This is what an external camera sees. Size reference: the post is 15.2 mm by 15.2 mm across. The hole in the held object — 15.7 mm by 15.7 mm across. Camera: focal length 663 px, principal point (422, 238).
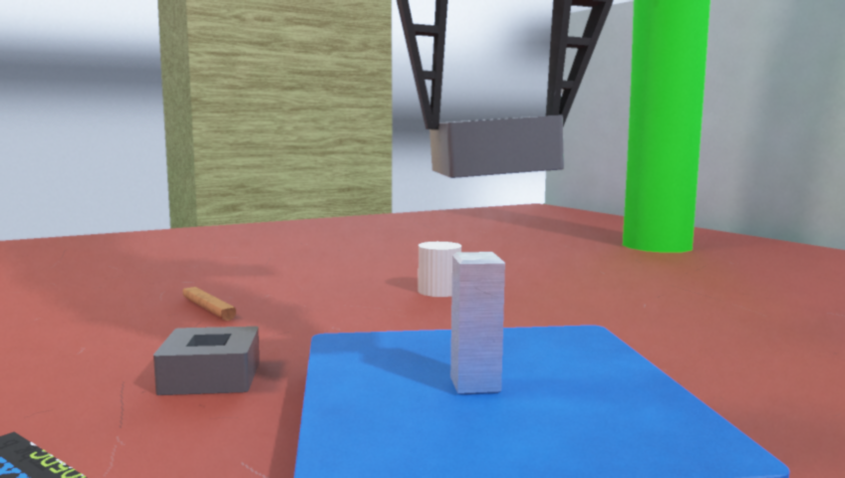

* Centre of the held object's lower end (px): (493, 170)
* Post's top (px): (478, 255)
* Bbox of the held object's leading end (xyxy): [431, 163, 565, 178]
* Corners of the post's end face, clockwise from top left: (456, 252), (492, 251), (500, 259), (463, 259)
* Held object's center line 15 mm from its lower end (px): (491, 124)
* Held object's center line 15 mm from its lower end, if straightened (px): (495, 124)
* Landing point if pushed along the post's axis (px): (491, 257)
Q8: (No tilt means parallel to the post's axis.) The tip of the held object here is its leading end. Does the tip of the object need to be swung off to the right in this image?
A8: No.
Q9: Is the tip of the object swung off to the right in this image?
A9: Yes.
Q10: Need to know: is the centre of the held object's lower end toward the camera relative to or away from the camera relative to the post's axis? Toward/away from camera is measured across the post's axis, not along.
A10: Toward
